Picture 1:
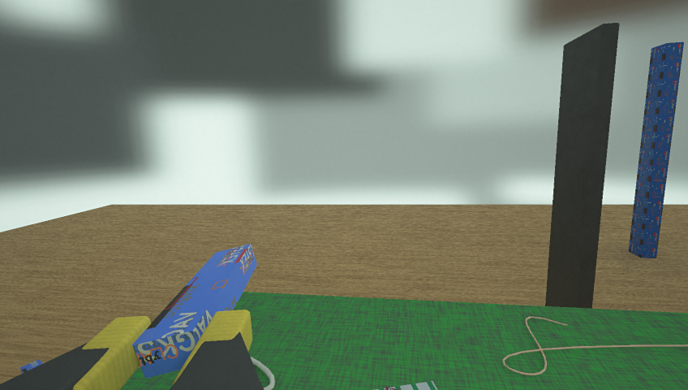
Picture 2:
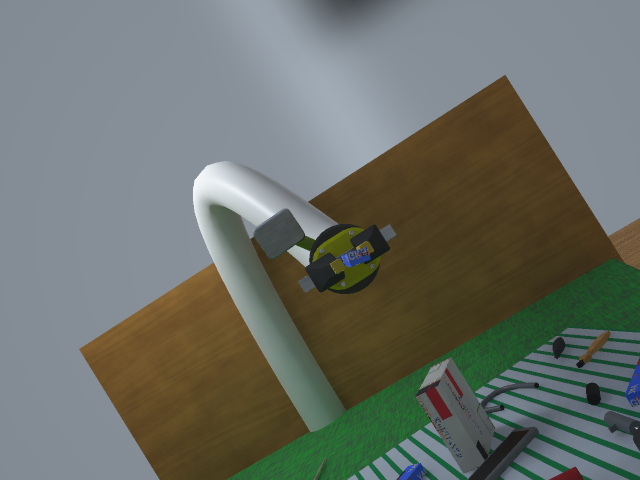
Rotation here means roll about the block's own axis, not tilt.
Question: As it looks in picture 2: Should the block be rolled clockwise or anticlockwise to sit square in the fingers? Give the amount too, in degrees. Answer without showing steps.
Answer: 11 deg anticlockwise
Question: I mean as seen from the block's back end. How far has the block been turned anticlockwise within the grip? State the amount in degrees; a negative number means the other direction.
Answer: 11
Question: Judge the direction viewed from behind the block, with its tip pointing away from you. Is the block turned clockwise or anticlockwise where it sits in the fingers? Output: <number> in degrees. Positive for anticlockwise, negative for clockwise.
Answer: 11
